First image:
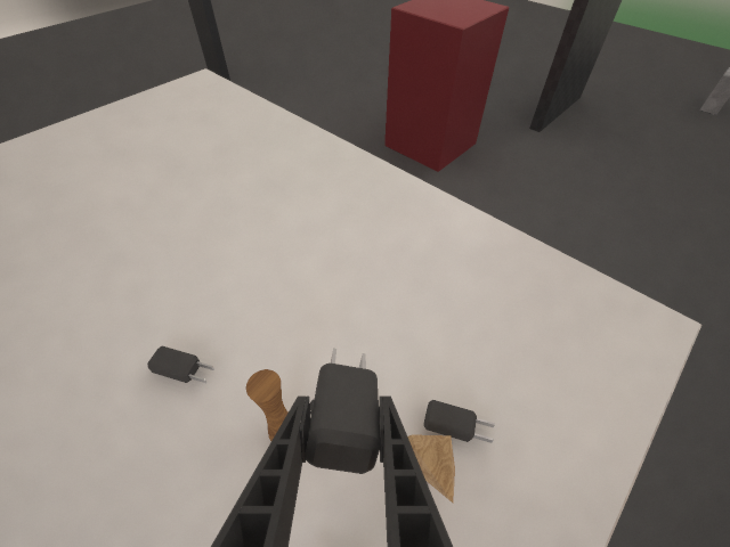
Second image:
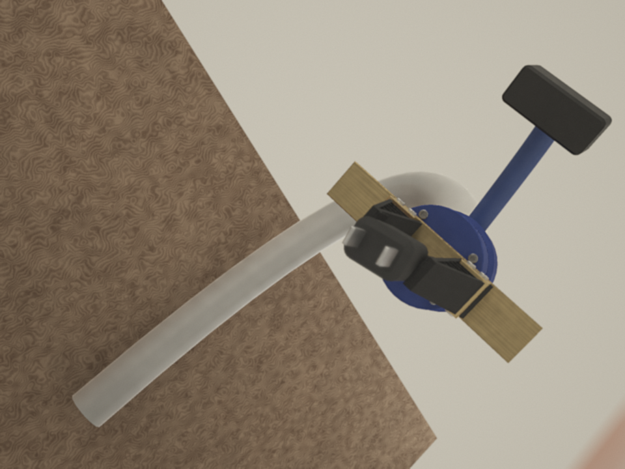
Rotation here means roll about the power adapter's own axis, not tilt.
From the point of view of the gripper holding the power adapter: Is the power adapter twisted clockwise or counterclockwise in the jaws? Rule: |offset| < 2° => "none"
clockwise
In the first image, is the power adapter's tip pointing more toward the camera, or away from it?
away
